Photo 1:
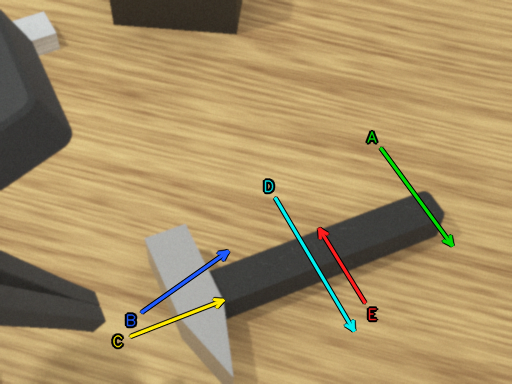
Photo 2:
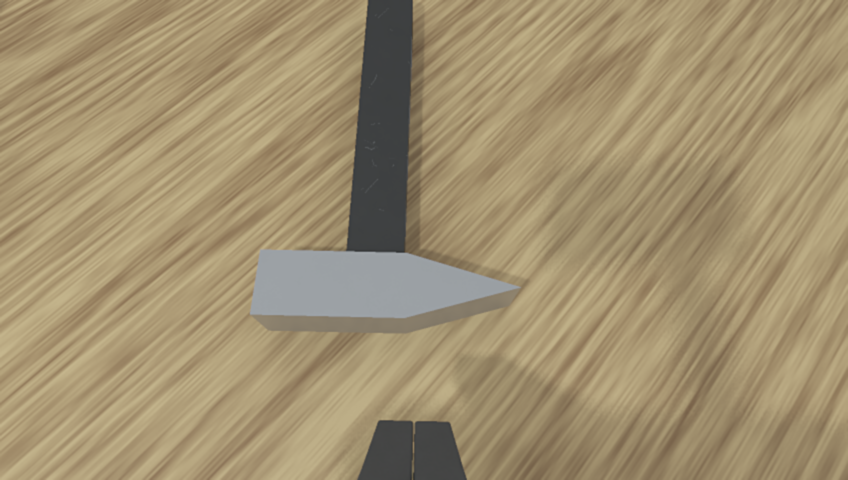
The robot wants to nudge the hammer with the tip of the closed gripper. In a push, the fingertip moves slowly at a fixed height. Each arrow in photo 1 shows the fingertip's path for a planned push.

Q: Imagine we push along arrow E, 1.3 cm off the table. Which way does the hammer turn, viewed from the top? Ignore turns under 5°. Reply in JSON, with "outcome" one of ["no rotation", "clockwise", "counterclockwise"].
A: {"outcome": "counterclockwise"}

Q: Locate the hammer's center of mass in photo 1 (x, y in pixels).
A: (204, 292)
